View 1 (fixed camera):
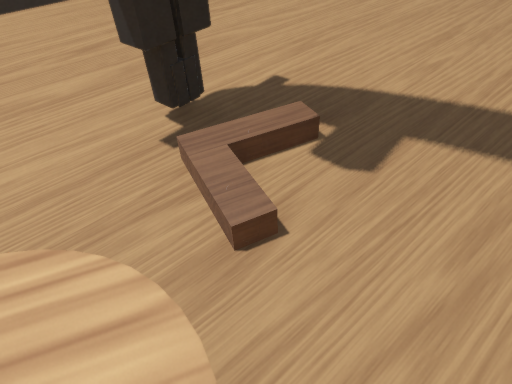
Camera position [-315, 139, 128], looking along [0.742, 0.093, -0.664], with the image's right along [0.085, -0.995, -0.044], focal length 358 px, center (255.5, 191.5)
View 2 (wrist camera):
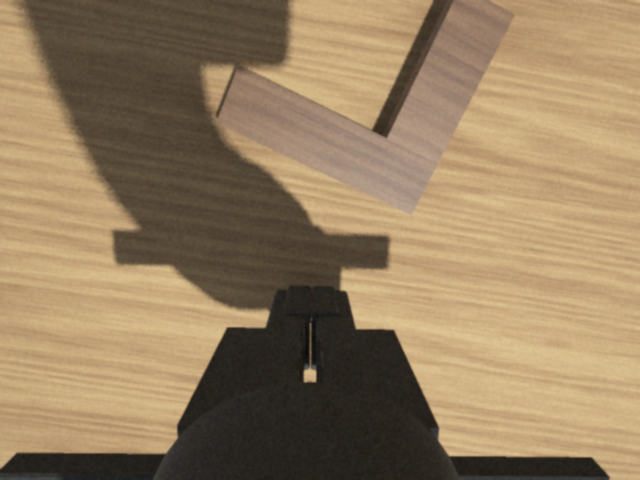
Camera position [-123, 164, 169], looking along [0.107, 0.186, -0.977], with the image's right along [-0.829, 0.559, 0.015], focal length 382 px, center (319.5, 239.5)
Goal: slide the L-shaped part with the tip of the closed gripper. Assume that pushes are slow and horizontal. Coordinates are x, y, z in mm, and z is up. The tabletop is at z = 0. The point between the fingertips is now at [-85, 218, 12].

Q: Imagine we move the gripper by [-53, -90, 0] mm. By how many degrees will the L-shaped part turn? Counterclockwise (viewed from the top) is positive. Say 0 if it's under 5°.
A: -43

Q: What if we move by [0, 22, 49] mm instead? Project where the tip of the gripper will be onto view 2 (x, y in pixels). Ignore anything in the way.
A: [348, 422]

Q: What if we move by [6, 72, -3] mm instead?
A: [385, 430]
